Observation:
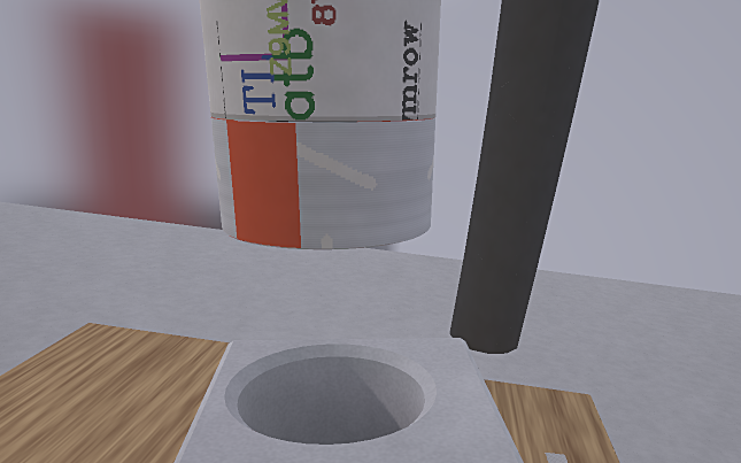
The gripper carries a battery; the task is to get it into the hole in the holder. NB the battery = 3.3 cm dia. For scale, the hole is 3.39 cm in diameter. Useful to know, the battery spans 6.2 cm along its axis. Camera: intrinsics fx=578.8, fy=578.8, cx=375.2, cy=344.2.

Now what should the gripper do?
It's lined up and straight, so guide it straight in.
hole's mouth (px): (331, 386)
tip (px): (327, 225)
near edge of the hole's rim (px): (333, 437)
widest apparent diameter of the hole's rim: 189 px
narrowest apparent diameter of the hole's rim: 88 px
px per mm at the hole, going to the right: 5.5
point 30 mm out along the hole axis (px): (327, 220)
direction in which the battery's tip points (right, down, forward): [-0.01, 0.92, 0.40]
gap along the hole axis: 29.2 mm
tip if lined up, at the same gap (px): (327, 225)
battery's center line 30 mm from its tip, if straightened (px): (322, 11)
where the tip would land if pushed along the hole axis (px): (331, 386)
